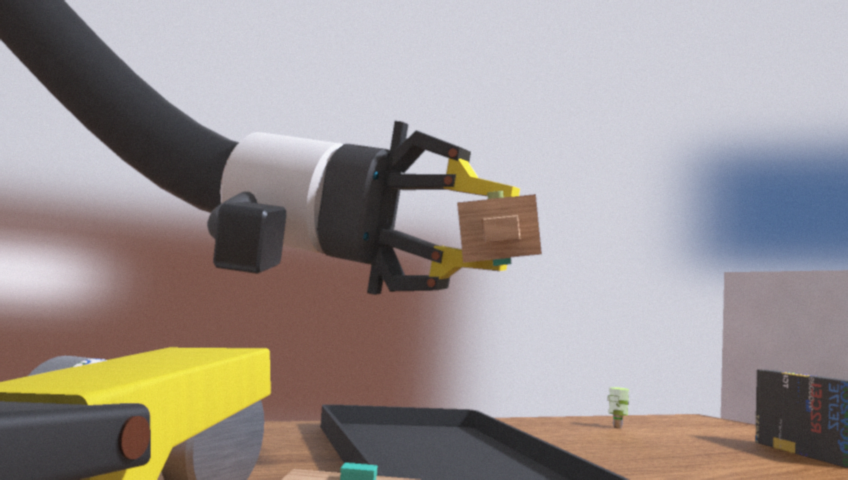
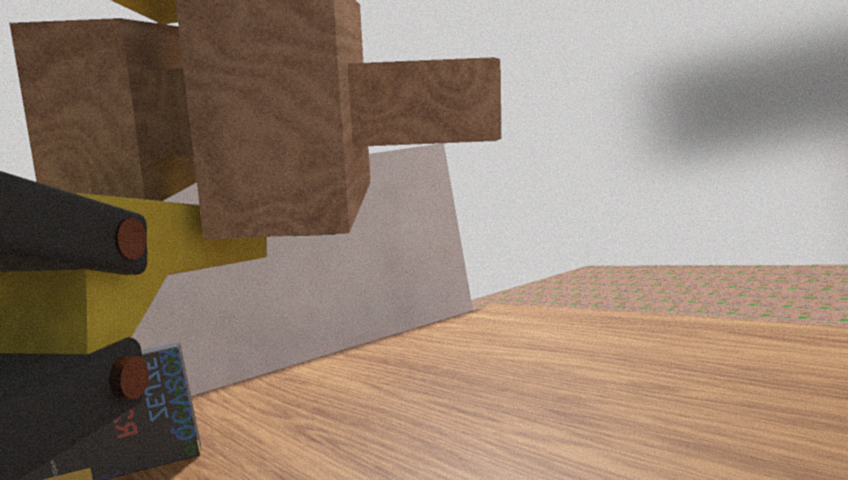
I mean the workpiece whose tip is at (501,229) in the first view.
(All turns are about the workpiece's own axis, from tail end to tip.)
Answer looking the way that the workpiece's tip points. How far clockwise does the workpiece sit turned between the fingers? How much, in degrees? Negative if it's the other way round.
15.3
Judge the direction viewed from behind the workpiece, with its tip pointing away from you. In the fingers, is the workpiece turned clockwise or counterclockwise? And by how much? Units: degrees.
clockwise, 15.3°
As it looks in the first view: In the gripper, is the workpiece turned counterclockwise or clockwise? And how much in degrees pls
counterclockwise, 15.3°
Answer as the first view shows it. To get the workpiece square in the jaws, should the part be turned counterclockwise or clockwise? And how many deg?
clockwise, 15.3°
